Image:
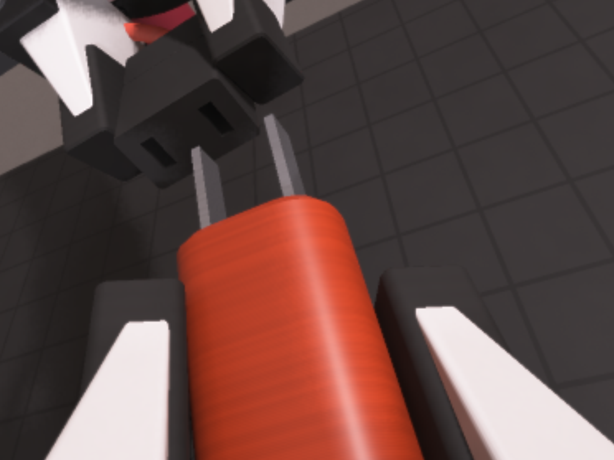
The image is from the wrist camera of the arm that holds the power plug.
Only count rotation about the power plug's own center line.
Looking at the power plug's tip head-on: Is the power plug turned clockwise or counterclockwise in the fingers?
clockwise
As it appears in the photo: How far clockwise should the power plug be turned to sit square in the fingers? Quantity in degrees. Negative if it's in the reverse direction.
28.4
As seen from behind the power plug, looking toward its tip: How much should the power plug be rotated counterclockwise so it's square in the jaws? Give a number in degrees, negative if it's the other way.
-28.4
